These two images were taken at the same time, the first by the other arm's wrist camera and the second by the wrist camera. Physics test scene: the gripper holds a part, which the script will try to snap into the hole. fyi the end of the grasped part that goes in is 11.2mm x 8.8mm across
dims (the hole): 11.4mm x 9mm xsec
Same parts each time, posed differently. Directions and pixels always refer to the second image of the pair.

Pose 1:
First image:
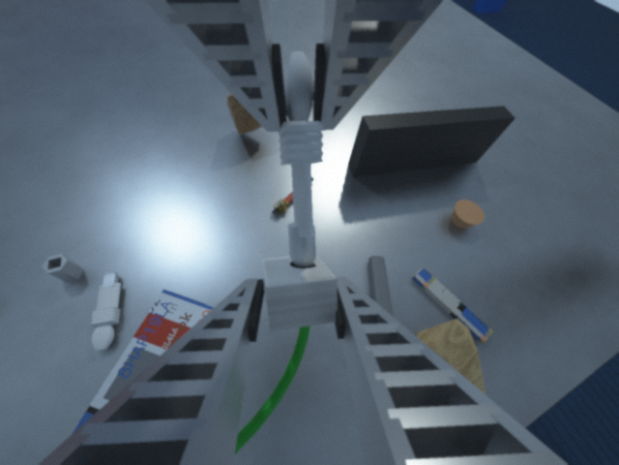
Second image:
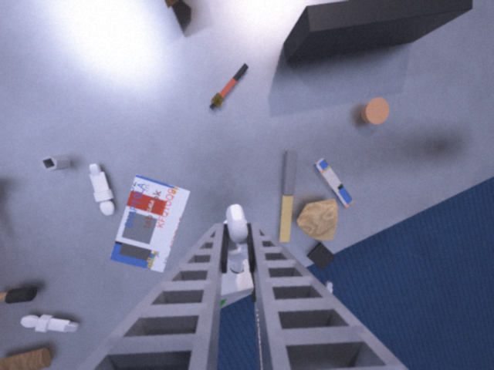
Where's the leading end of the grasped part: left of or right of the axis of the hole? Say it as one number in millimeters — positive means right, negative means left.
0
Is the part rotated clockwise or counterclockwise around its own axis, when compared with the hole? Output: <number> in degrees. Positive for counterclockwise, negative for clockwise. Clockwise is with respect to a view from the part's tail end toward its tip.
0
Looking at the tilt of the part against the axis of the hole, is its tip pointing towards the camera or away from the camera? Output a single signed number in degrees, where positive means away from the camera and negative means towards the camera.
0
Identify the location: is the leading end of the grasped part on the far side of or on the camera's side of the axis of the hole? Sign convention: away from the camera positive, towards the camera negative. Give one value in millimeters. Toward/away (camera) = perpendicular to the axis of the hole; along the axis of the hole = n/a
0
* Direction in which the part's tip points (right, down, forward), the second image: [-0.02, 0.62, 0.78]
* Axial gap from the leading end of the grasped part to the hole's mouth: 0 mm

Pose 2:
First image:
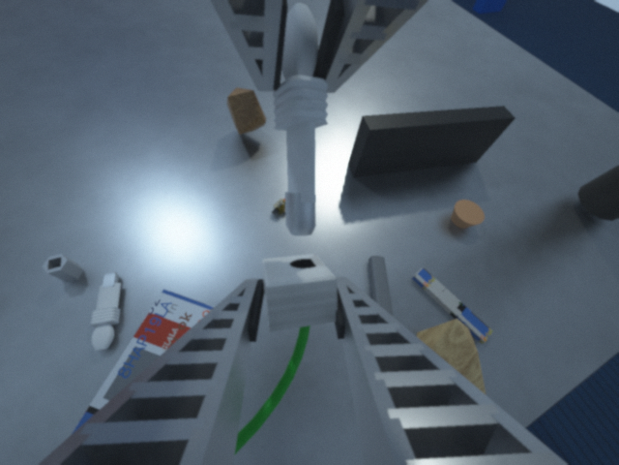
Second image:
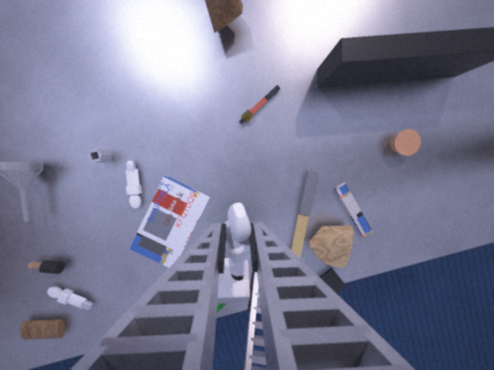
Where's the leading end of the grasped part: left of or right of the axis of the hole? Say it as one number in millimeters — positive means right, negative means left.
-1
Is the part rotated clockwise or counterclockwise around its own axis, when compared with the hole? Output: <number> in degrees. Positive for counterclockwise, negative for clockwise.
16
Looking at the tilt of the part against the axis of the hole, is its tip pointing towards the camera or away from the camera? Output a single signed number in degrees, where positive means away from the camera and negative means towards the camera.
0
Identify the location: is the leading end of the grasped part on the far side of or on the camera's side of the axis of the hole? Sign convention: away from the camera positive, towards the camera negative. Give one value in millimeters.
-2
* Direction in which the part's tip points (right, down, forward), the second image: [-0.05, 0.67, 0.74]
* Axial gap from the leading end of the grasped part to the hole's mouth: 12 mm

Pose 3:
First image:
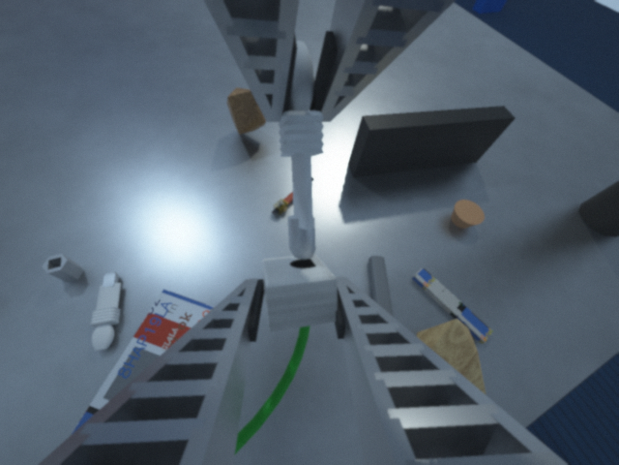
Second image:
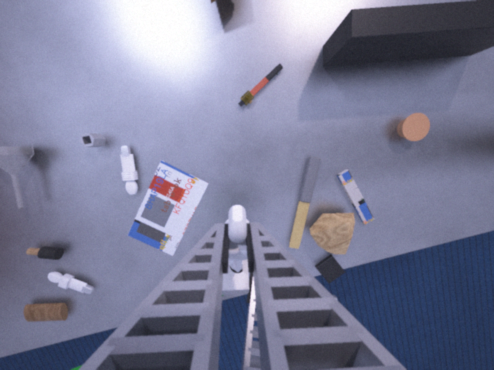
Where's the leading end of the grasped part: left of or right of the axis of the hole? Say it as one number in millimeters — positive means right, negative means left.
0
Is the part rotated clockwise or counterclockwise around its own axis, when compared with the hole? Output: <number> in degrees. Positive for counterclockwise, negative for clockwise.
0
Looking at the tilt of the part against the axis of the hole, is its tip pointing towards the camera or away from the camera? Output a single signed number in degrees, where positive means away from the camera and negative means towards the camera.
0
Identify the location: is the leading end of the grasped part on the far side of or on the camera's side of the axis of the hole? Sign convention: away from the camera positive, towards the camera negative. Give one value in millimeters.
0
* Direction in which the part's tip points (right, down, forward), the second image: [-0.03, 0.61, 0.79]
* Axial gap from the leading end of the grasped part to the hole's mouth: 3 mm

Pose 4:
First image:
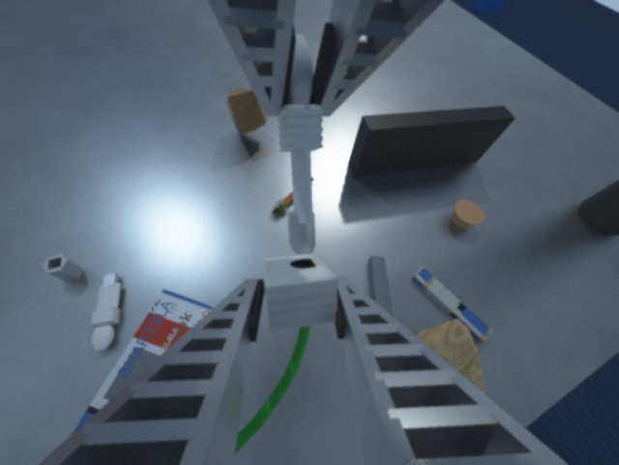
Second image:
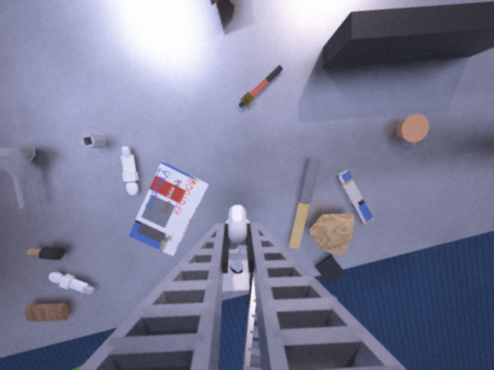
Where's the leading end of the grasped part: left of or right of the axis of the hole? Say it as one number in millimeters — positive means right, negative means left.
0
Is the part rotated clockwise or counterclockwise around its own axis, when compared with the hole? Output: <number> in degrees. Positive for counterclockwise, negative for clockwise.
0
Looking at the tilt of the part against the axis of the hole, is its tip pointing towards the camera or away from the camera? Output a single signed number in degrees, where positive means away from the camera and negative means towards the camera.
0
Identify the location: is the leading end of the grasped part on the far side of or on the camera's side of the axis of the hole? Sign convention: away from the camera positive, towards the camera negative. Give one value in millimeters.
0
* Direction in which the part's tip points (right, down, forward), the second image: [-0.03, 0.61, 0.79]
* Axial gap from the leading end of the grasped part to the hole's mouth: 5 mm
